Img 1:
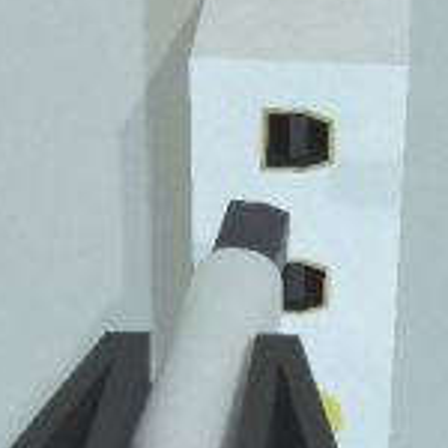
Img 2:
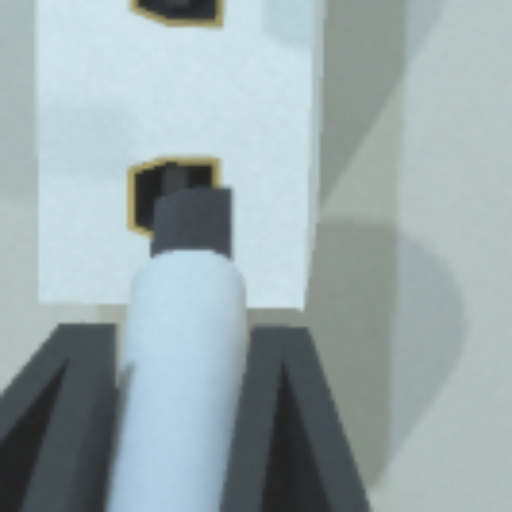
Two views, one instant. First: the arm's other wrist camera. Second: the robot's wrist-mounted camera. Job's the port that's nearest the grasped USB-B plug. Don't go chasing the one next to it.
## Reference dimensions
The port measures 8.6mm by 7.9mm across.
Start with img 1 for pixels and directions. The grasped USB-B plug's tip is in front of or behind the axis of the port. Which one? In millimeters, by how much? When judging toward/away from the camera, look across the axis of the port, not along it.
behind, 5.1 mm
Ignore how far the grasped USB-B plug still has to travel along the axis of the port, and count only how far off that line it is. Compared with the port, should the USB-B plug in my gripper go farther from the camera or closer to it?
It should go closer to the camera.
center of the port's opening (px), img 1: [297, 140]
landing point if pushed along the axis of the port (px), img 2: [210, 159]
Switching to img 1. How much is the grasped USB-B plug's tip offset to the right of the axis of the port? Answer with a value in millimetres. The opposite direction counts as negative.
-3.0
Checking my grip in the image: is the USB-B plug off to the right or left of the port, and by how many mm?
Left, 3.0 mm
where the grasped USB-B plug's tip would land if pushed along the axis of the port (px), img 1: [269, 169]
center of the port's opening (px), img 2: [173, 200]
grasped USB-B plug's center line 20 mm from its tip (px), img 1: [224, 339]
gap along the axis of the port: 11.0 mm
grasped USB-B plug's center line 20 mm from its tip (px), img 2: [183, 367]
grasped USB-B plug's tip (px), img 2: [195, 221]
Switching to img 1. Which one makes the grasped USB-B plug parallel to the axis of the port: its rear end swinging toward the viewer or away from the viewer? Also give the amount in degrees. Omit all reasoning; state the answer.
away, 4°
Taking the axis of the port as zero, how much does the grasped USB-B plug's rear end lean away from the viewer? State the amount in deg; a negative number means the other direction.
-4
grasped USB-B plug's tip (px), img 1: [259, 228]
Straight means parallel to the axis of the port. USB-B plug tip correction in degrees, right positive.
-6
